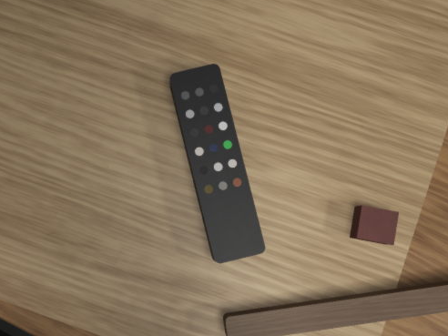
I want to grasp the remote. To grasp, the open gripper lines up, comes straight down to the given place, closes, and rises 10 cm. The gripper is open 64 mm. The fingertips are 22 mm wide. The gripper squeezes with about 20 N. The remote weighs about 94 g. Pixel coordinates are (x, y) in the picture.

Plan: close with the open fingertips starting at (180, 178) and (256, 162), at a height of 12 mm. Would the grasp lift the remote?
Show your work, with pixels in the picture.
Way in: clear.
The fingers overlap it by 5 mm from their tips.
Width at the pads: 42 mm
Once gripped, the pads press on it head-on.
Weight: about 94 g
Center of mass: (215, 164), 6 mm horizontally from the middle of where it's gripped
The pads can hold that.
Answer: Yes
